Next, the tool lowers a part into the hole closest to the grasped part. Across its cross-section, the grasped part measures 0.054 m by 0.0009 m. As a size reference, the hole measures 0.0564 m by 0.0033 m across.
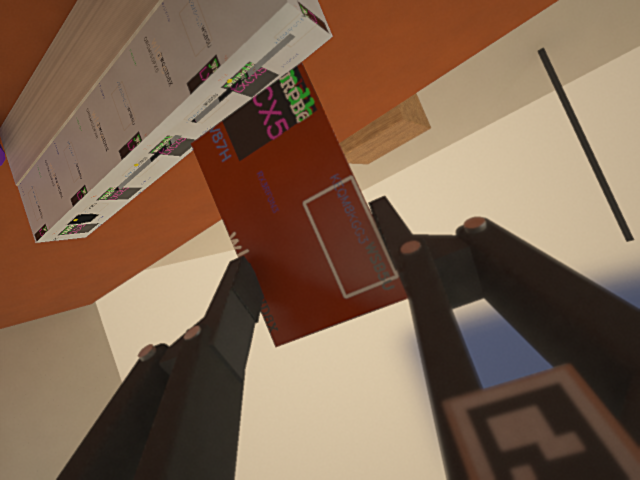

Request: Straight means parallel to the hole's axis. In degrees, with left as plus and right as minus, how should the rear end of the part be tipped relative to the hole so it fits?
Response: +2°
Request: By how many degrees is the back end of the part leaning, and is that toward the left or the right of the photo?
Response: 2°, toward the right.
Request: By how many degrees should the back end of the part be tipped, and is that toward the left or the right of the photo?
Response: 2°, toward the left.
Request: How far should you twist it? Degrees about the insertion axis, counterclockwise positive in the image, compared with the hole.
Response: +9
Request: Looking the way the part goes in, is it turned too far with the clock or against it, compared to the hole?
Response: With it
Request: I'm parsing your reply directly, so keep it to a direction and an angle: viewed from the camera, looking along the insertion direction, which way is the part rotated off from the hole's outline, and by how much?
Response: clockwise 9°
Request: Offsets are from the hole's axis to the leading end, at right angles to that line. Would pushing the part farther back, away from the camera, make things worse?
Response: No
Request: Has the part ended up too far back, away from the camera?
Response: No
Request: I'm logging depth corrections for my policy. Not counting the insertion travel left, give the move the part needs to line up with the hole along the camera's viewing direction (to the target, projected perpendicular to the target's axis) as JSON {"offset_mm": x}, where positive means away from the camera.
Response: {"offset_mm": 3}
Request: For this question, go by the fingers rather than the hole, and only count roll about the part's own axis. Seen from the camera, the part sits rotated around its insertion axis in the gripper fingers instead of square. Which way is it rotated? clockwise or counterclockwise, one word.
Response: counterclockwise
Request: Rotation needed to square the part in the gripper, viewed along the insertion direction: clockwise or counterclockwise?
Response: Clockwise
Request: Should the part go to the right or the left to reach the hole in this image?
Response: The right
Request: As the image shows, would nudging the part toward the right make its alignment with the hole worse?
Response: No
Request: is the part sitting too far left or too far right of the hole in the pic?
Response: too far left
